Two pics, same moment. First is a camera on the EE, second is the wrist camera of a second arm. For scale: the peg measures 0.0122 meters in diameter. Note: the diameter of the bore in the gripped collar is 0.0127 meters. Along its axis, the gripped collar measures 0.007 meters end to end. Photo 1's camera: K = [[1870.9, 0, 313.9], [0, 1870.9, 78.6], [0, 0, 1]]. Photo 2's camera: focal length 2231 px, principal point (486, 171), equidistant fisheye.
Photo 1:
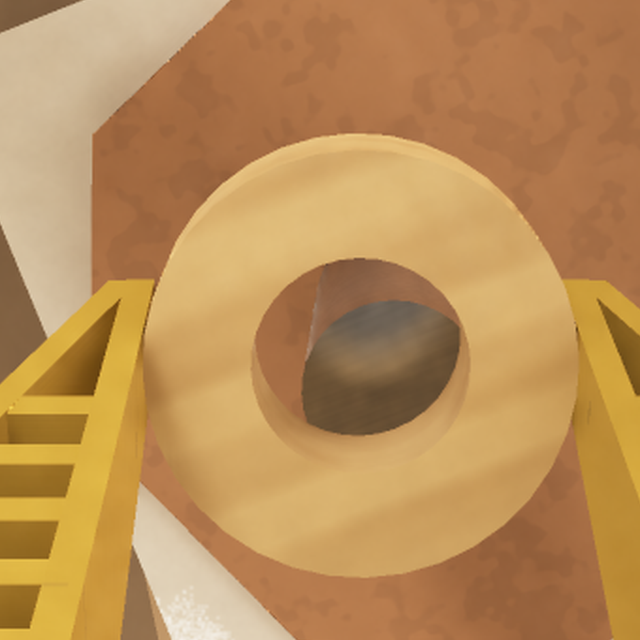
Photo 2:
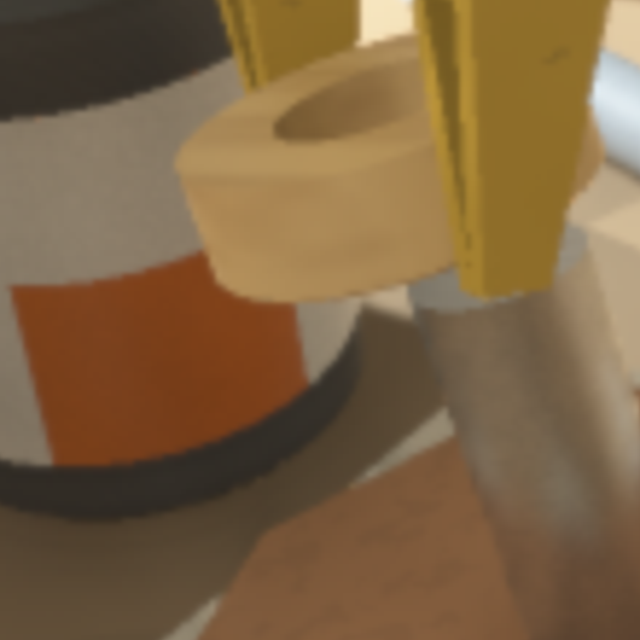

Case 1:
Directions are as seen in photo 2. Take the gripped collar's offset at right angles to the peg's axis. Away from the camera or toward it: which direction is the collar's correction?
Away from the camera.
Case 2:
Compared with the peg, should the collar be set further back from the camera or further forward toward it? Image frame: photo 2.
Further back
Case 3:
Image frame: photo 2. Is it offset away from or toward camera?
Toward
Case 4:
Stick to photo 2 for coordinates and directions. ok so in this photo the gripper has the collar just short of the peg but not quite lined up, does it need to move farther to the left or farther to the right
farther to the right
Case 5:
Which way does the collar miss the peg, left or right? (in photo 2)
left
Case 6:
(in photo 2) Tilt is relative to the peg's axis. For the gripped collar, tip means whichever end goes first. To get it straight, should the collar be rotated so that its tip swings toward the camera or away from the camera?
Away from the camera
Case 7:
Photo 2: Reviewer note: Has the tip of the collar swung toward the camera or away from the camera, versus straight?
The tip has swung 2° toward the camera.
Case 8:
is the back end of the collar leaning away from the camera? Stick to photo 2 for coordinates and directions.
yes
